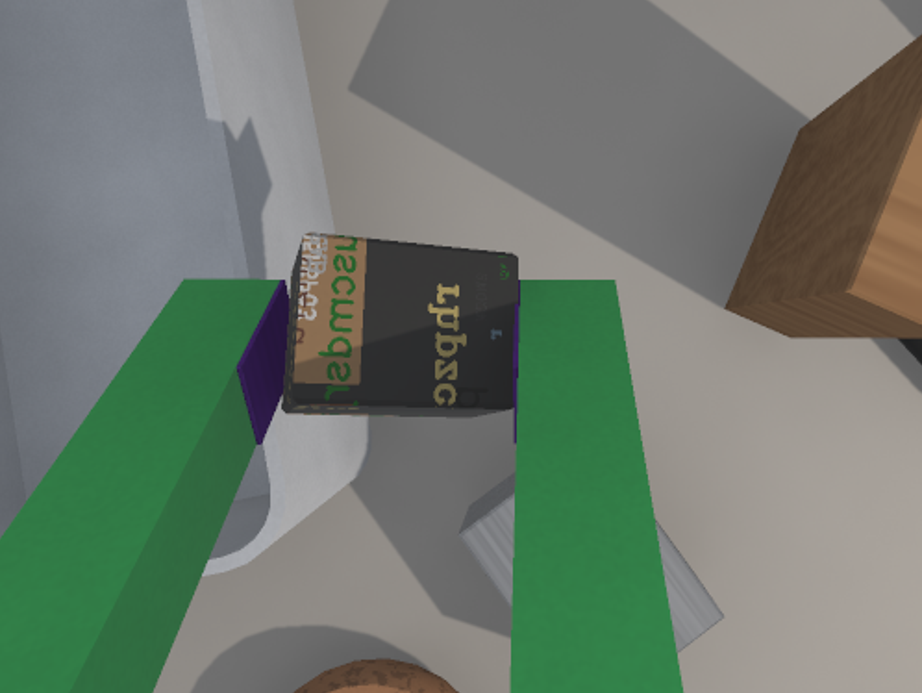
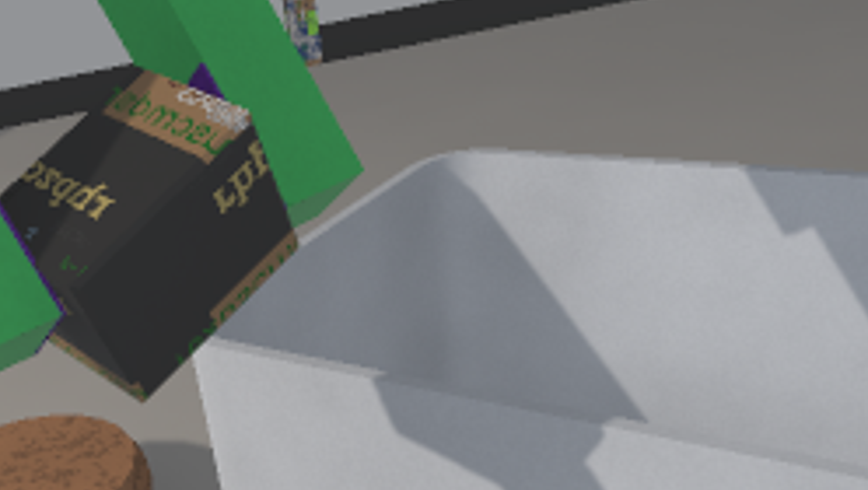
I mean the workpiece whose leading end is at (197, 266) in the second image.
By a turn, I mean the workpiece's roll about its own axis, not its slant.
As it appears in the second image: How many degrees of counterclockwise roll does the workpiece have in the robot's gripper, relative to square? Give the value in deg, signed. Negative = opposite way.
21
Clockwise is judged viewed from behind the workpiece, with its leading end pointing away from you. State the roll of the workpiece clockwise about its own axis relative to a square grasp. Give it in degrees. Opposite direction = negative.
21
